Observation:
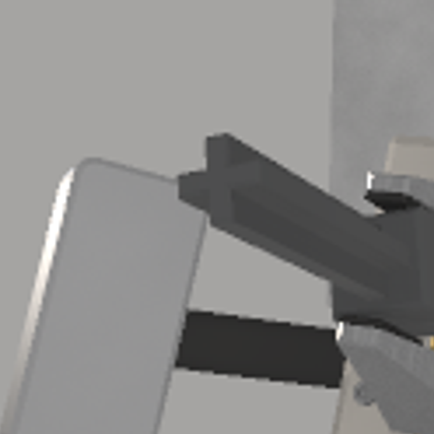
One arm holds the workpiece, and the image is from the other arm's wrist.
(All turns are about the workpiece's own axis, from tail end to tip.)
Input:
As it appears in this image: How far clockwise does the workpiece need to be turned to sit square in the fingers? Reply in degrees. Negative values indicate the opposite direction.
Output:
16
